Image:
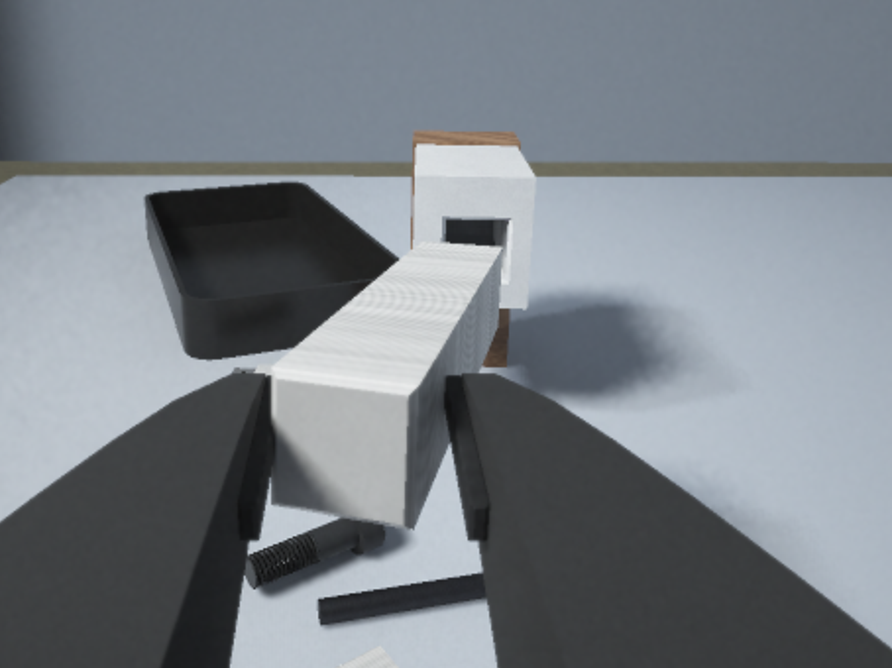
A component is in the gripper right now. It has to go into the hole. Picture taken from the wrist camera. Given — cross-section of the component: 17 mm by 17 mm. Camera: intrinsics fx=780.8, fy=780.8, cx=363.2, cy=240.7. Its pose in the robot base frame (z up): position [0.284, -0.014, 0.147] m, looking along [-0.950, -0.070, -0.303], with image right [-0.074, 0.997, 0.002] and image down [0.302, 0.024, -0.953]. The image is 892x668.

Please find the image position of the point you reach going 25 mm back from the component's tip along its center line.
x=438, y=313

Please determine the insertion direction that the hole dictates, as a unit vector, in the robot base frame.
[-1.00, 0.00, 0.00]

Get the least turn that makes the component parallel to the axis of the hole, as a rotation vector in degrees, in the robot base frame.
[0, 7, 12]

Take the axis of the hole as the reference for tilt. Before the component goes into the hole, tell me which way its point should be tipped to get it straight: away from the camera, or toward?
Toward

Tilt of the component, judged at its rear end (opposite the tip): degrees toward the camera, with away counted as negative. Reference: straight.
9°

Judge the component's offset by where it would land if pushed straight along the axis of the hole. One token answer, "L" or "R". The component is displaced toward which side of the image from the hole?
L

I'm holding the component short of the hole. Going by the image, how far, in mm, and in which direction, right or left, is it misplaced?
5.1 mm, left

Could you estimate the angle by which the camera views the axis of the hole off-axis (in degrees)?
19

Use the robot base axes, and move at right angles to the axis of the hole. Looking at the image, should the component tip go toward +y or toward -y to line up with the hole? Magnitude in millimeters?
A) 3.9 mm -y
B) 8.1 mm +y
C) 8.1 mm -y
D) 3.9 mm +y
B

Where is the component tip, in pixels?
x=460, y=282

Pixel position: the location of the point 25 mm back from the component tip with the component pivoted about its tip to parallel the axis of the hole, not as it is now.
x=466, y=330

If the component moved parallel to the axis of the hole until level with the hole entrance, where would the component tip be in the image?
x=450, y=202

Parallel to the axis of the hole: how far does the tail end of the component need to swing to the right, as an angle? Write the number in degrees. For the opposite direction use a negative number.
+10

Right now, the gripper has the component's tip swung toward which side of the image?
Right

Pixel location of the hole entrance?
x=476, y=250

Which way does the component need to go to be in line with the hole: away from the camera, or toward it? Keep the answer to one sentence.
It needs to go away from the camera.

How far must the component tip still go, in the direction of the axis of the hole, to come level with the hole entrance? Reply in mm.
67.1 mm
